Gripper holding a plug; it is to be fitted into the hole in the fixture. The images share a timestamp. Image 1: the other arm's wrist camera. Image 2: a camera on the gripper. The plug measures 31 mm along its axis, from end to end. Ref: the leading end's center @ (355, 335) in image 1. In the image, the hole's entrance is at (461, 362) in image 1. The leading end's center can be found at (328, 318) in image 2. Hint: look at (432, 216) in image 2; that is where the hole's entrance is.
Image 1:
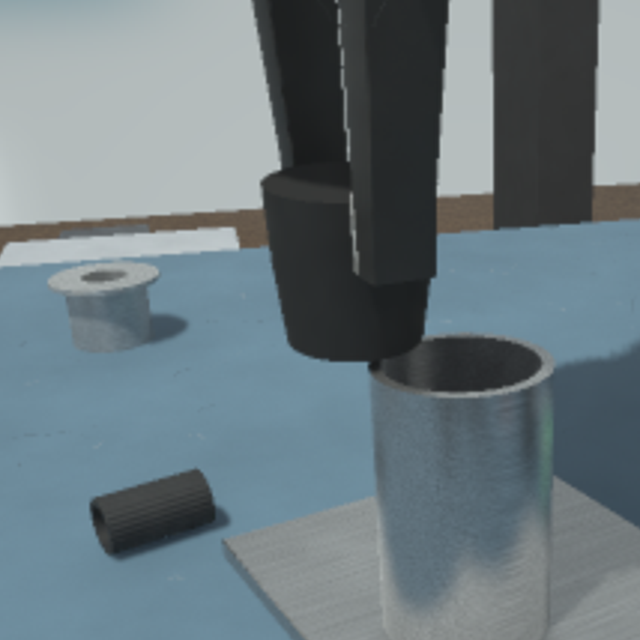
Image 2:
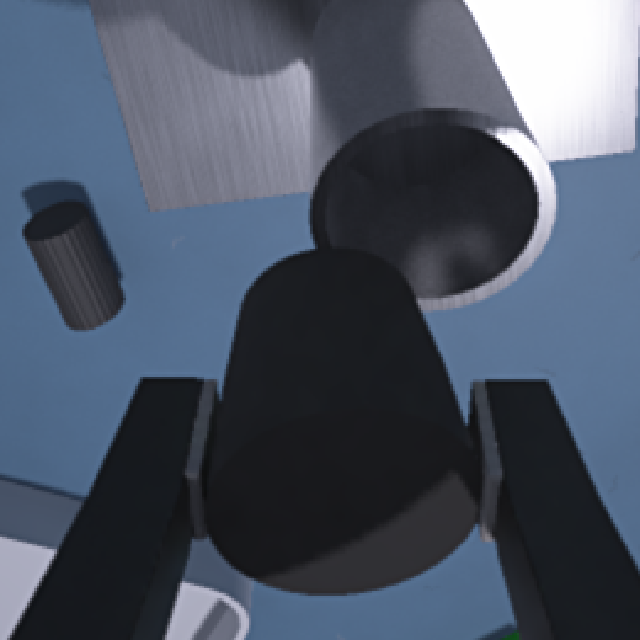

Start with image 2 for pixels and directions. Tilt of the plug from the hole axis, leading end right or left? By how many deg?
left, 3.1°
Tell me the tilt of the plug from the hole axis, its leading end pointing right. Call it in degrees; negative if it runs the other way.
-3.1
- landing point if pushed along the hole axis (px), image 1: (356, 351)
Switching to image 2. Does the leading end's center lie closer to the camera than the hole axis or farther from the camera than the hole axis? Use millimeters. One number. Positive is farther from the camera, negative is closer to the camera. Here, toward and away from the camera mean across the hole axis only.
+14.5
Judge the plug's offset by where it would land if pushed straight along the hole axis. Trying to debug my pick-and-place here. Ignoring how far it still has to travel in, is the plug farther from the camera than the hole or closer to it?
Farther
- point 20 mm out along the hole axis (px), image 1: (459, 262)
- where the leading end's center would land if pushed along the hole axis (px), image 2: (328, 303)
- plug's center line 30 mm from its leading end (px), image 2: (345, 499)
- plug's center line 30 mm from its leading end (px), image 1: (349, 186)
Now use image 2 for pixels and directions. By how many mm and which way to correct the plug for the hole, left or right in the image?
17.2 mm right
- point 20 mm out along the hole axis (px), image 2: (454, 313)
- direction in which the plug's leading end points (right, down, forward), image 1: [-0.01, 0.89, 0.46]
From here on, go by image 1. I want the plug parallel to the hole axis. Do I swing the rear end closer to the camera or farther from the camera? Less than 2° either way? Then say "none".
farther
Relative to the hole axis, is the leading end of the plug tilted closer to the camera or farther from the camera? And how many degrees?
farther, 2.8°
